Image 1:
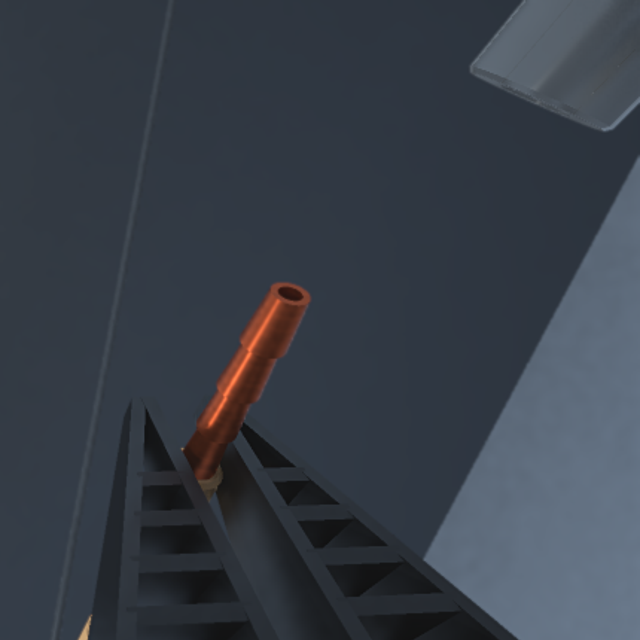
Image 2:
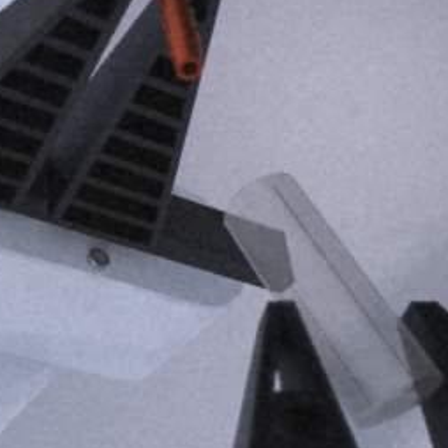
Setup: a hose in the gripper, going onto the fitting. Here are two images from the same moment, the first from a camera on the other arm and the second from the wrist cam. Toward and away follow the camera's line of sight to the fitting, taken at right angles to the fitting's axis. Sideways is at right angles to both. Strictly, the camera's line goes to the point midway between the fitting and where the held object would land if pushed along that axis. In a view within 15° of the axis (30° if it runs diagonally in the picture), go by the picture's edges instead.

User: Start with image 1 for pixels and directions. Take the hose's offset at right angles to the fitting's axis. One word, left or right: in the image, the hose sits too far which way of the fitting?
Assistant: right

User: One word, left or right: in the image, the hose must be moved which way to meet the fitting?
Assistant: left

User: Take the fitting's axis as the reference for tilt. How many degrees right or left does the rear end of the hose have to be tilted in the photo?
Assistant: 9.5° left.

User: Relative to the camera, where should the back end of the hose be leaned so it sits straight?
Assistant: Toward the camera

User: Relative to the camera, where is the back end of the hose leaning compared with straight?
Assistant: Away from the camera
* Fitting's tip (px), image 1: [290, 293]
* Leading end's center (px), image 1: [534, 100]
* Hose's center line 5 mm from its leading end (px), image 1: [602, 25]
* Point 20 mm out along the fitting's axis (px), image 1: [415, 66]
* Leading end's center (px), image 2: [258, 201]
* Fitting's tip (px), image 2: [189, 68]
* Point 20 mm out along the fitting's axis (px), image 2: [215, 175]
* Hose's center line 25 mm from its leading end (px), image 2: [376, 370]
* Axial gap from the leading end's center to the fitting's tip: 18.7 mm
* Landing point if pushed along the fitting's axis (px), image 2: [231, 103]
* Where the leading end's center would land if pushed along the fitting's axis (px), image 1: [389, 309]
